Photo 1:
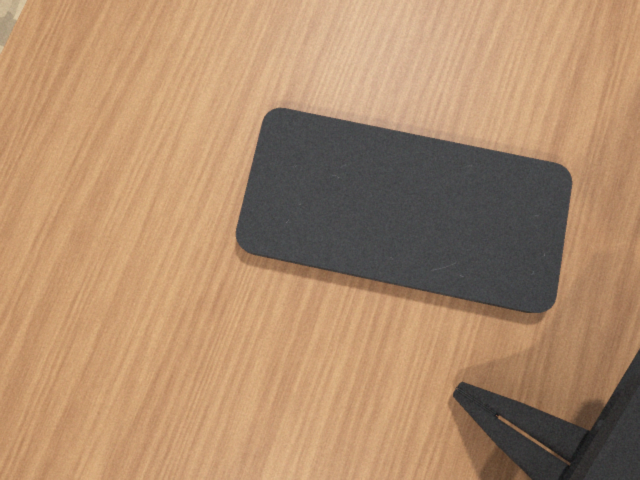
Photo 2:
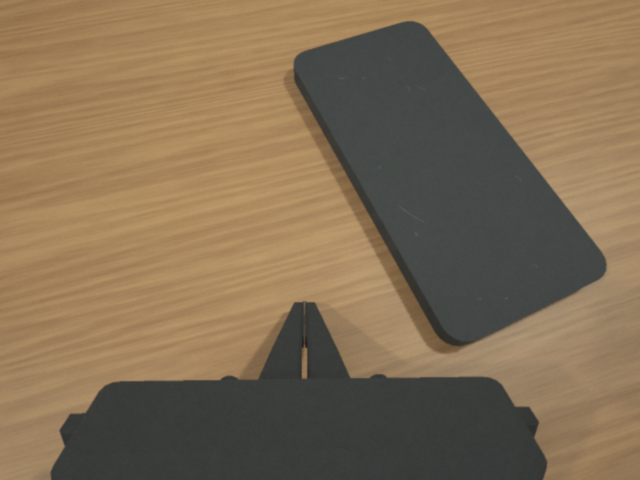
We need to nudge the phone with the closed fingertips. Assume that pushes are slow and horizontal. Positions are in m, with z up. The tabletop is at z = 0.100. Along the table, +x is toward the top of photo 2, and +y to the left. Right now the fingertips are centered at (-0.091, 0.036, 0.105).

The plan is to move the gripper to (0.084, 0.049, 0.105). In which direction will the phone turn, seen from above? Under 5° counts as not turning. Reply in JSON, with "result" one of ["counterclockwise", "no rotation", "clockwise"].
{"result": "no rotation"}

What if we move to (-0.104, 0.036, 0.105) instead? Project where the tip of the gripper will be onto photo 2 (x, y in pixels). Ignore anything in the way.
(304, 339)

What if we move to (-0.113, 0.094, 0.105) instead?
(145, 364)
